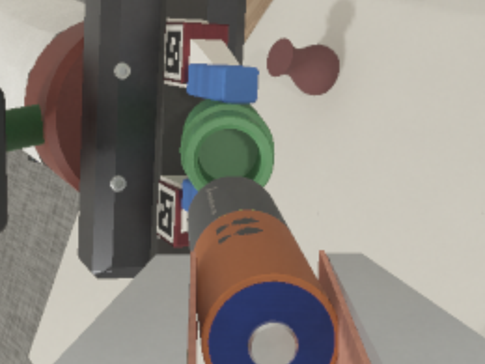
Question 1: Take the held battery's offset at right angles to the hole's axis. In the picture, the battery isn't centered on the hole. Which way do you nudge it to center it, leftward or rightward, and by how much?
Rightward, 1.9 mm
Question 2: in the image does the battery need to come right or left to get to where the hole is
right
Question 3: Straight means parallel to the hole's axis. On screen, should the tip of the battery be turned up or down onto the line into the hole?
down
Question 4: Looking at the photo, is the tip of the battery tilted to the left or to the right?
To the left.
